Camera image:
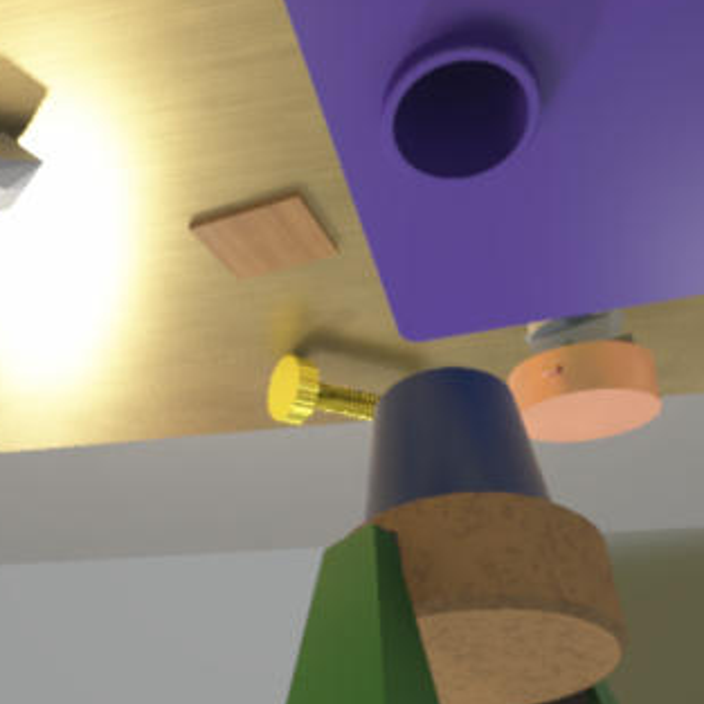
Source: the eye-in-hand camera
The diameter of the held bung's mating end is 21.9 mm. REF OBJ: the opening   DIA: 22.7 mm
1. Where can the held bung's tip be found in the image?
(443, 414)

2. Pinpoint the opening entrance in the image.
(460, 123)

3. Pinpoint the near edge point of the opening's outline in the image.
(457, 60)

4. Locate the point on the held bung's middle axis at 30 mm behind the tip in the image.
(470, 632)

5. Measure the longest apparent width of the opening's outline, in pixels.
140 px

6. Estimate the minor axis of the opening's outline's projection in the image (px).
115 px

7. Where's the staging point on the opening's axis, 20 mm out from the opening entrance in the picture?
(465, 204)

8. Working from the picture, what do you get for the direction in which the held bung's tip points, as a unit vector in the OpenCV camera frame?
[0.02, -0.82, 0.57]

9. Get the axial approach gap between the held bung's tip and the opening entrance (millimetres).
61.3 mm

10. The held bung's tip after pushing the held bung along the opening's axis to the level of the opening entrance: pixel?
(432, 116)

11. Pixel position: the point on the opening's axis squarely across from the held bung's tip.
(479, 421)

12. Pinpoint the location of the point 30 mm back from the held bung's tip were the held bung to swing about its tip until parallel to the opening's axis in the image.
(452, 639)

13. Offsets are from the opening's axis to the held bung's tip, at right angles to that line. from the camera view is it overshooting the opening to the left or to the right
to the left

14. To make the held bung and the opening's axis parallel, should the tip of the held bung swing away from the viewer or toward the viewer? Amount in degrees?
Toward, 3°

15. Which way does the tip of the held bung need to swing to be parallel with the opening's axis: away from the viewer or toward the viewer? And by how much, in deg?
Toward, 3°

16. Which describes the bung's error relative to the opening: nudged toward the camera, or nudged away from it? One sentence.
It's nudged toward the camera.

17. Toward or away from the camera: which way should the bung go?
Away from the camera

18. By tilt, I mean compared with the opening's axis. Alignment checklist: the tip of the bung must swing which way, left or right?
right

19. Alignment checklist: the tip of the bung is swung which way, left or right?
left
